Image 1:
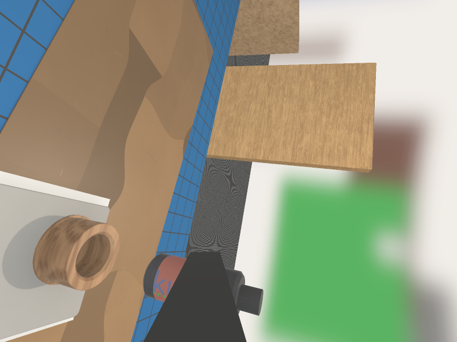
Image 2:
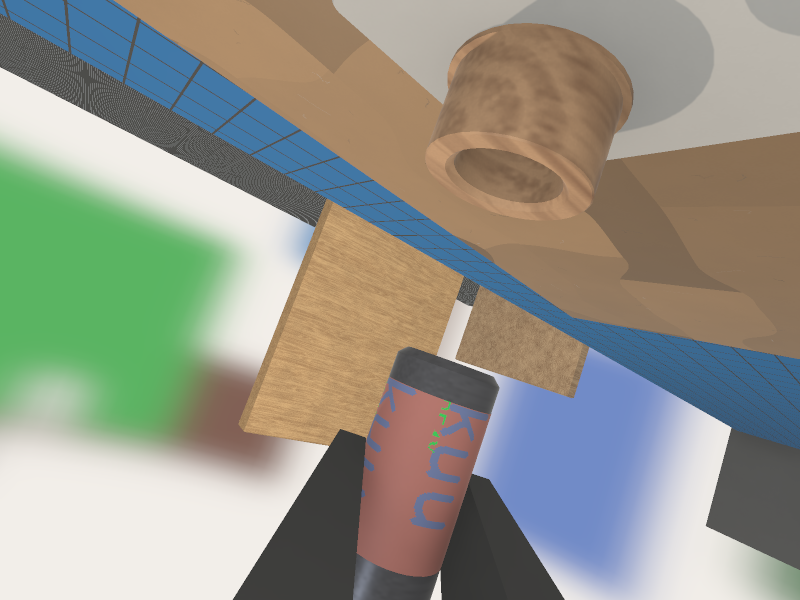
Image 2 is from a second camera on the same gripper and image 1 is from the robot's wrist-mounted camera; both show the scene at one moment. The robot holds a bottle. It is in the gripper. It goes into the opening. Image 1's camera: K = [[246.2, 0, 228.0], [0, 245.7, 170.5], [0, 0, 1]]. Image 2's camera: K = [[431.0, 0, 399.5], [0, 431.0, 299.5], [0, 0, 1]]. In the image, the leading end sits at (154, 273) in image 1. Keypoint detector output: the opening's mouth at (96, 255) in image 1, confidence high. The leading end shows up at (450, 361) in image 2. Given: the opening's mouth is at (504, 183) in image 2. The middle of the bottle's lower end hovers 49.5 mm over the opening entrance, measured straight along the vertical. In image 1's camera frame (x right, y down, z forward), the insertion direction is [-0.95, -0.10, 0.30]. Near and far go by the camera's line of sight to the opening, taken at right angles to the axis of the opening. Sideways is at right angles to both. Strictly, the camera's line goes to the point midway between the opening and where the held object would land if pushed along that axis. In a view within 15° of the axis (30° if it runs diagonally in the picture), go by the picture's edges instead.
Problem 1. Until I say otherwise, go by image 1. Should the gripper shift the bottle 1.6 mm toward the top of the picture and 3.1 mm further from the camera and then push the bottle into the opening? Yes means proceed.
Yes. It's already straight, so go ahead.
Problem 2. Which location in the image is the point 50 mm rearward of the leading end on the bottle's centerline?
(229, 294)
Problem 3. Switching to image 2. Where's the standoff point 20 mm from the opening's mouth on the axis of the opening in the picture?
(480, 252)
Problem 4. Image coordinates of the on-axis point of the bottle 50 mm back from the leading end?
(381, 564)
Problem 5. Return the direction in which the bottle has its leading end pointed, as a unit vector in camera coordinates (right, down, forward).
[0.34, -0.93, 0.11]
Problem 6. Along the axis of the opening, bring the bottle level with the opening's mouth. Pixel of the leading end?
(512, 180)
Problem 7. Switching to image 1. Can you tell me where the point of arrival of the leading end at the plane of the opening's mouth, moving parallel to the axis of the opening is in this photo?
(92, 257)
